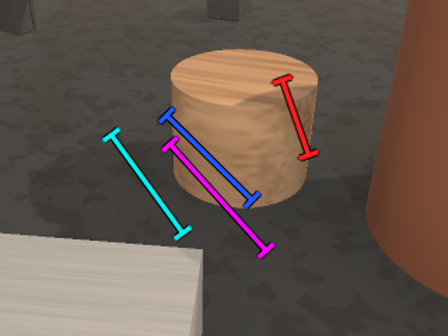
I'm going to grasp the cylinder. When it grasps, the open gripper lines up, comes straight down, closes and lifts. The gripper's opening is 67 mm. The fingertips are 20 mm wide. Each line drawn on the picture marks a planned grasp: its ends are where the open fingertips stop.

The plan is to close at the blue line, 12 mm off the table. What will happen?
It's held firmly, and lifts cleanly.
